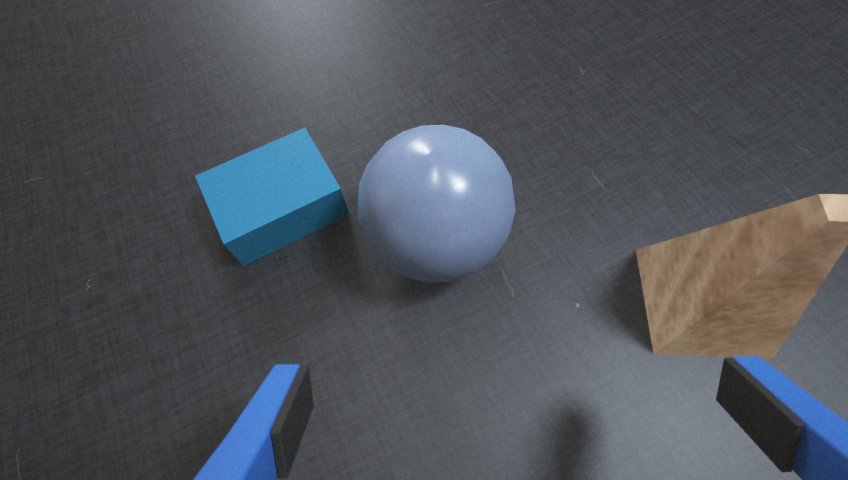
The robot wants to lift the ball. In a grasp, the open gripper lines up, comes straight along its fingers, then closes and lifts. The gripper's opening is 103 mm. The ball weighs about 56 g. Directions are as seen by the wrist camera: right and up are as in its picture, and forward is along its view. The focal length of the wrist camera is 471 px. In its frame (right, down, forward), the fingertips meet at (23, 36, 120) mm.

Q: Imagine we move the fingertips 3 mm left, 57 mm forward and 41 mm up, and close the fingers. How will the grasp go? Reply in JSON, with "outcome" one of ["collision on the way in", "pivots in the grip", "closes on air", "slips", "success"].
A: {"outcome": "success"}

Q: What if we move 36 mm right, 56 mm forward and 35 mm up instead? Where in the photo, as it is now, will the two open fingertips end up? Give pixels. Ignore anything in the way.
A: (444, 245) and (722, 239)

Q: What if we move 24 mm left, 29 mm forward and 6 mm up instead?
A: (257, 339) and (584, 333)

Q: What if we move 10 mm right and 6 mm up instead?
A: (349, 361) and (757, 353)

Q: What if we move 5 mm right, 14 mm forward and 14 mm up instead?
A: (342, 322) and (707, 315)

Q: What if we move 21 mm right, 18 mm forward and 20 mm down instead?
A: (397, 435) and (751, 430)

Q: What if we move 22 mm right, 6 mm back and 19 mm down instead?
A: (395, 469) and (825, 463)
